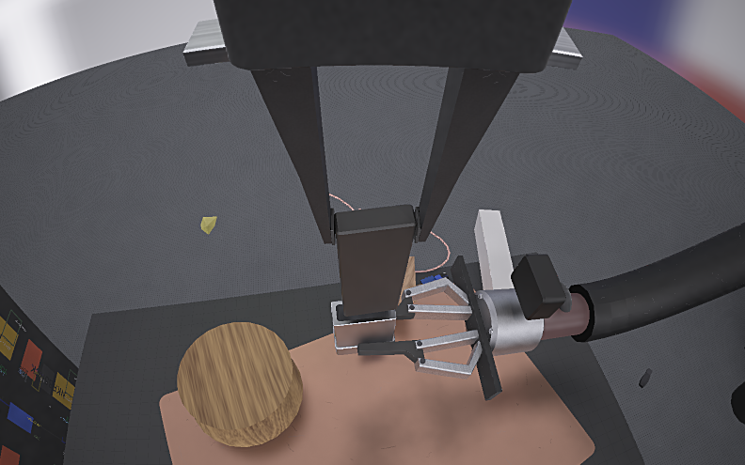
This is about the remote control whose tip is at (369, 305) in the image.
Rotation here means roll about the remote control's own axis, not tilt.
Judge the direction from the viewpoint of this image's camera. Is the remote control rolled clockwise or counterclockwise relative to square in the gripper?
Counterclockwise
